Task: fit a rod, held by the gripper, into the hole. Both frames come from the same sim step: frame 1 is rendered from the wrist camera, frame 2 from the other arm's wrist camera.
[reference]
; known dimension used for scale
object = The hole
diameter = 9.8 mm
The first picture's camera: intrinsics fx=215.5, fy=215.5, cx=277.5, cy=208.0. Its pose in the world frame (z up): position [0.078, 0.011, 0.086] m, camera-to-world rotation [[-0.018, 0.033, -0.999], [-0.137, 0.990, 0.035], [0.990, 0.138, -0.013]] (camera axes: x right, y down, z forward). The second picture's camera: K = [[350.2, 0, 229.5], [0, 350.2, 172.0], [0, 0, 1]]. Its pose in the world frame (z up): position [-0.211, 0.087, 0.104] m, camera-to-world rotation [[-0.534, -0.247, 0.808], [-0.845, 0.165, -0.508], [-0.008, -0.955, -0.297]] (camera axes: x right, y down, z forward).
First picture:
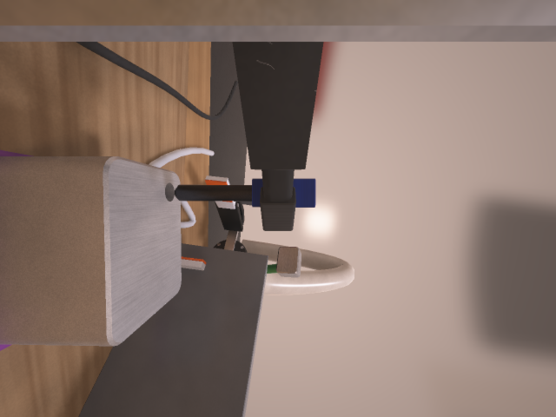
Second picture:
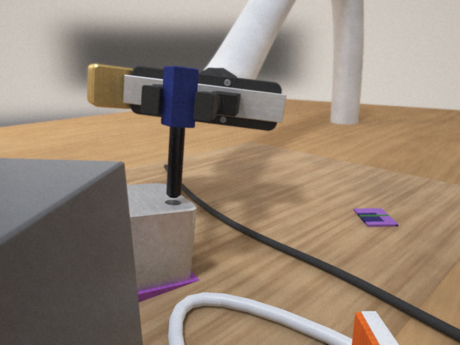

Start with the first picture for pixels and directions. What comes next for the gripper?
It's lined up and straight, so slide it straight in.
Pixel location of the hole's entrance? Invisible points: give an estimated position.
(169, 192)
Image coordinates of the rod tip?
(177, 192)
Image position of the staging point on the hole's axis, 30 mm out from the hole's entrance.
(227, 192)
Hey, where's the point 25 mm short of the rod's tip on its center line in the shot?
(224, 193)
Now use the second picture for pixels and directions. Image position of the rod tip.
(173, 196)
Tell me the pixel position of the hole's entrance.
(173, 202)
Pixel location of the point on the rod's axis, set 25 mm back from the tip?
(176, 153)
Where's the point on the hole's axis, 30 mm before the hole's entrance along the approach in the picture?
(176, 151)
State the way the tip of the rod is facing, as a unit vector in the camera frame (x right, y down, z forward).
[-0.09, 0.97, 0.21]
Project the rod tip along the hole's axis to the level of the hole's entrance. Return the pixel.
(173, 202)
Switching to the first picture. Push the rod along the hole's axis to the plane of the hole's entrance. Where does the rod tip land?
(170, 192)
